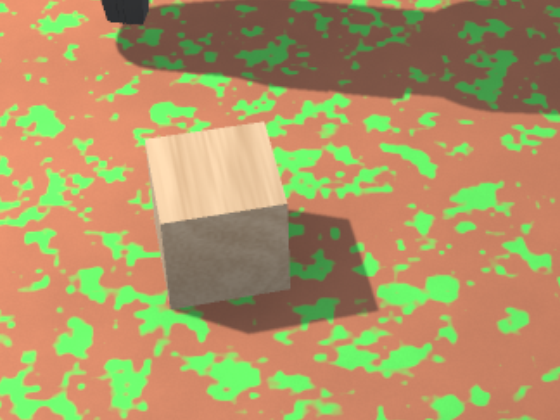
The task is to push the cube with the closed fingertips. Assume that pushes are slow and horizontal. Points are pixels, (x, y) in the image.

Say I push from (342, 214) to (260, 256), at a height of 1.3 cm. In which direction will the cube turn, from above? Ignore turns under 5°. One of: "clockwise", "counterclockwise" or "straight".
clockwise
